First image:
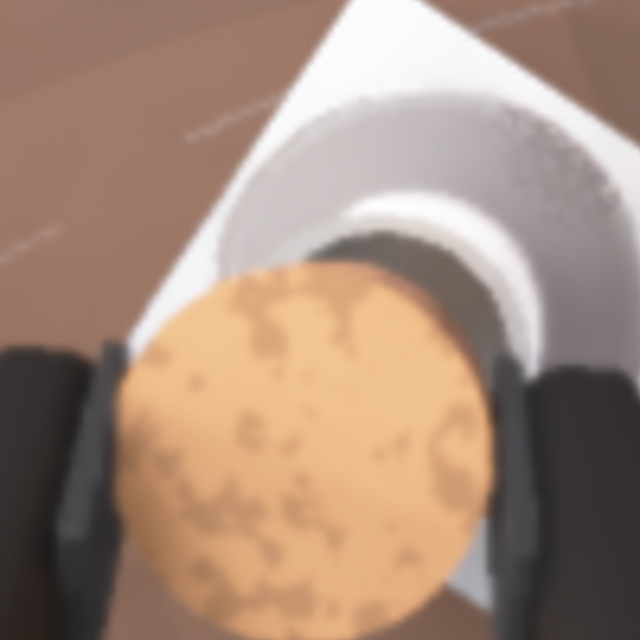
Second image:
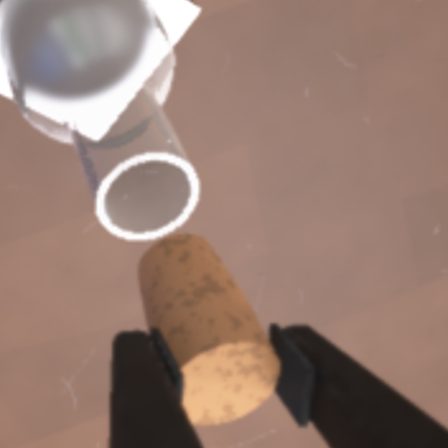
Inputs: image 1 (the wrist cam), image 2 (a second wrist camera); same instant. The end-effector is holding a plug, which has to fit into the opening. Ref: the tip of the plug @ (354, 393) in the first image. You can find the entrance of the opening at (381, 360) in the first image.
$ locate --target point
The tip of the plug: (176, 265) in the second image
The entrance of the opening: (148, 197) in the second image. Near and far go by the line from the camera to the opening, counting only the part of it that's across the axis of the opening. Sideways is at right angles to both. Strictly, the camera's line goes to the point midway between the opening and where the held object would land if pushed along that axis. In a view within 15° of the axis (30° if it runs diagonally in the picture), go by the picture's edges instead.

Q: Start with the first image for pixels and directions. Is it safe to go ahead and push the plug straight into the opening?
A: Yes. It's lined up and straight, so slide it straight in.
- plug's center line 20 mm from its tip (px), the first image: (322, 430)
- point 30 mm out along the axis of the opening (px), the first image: (343, 404)
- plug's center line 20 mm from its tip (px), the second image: (205, 338)
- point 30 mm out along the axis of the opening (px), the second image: (187, 293)
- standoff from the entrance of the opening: 22.2 mm
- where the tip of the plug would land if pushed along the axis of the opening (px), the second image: (148, 197)
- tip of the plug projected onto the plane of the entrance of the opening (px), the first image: (381, 362)
